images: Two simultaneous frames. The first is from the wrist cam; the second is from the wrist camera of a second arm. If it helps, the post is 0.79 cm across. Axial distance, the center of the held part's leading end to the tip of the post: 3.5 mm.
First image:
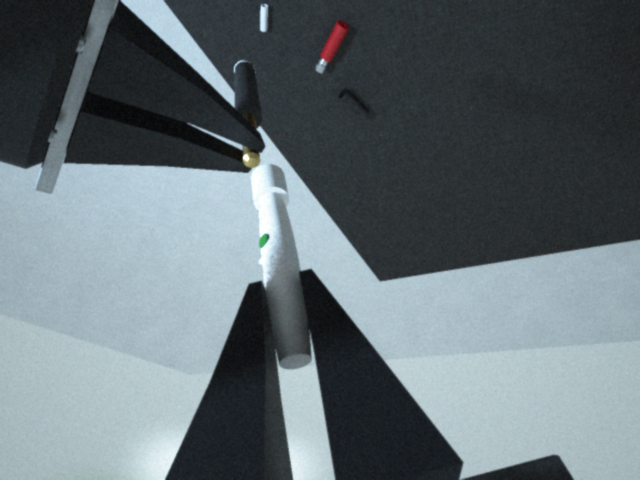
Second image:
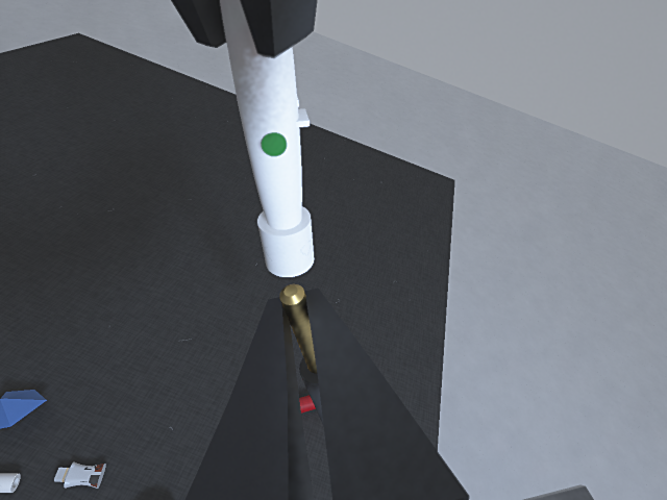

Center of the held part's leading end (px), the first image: (268, 177)
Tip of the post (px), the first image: (251, 162)
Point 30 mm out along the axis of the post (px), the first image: (254, 196)
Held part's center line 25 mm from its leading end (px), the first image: (273, 213)
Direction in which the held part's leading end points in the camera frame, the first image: [-0.18, -0.73, 0.66]
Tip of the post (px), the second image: (290, 290)
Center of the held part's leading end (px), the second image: (289, 260)
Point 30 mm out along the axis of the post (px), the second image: (266, 222)
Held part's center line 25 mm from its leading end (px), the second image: (280, 194)
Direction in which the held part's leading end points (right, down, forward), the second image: [0.02, 0.74, 0.67]
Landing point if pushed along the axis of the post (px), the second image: (292, 267)
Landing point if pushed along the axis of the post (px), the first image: (267, 173)
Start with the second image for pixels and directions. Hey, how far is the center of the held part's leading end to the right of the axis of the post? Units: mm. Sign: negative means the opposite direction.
2.8
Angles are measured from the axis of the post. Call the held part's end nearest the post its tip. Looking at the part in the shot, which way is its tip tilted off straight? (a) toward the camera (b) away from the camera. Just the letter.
a
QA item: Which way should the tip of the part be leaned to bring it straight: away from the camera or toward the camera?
The tip should be leaned 4° away from the camera.
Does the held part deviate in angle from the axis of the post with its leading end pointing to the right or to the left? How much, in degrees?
7 deg left
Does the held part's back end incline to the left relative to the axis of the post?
No
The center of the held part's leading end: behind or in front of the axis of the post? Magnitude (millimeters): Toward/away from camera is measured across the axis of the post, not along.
9.0 mm behind
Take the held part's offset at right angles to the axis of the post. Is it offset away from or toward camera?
Away
